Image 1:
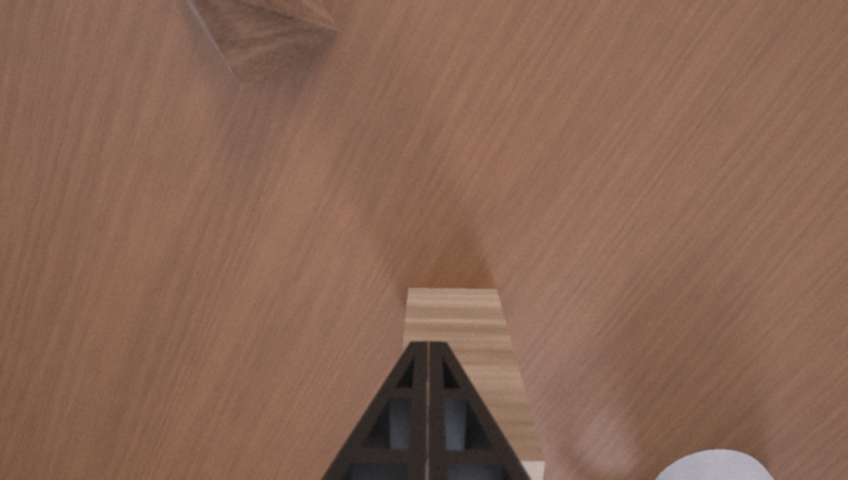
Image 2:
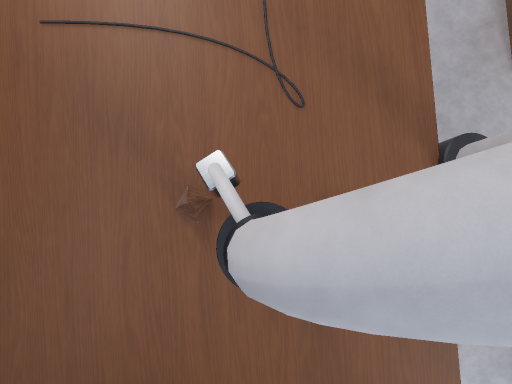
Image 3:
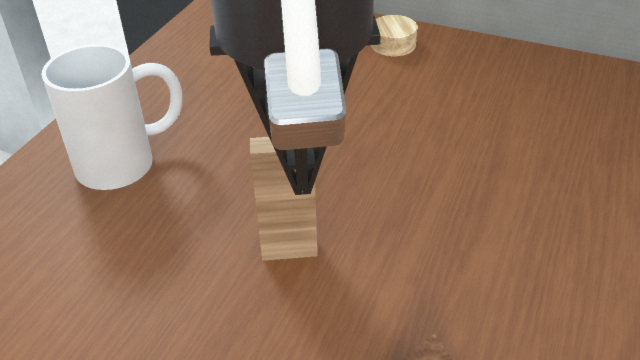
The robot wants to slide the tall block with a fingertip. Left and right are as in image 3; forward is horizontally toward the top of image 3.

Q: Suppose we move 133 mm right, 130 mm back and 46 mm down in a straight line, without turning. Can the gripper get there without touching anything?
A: Yes
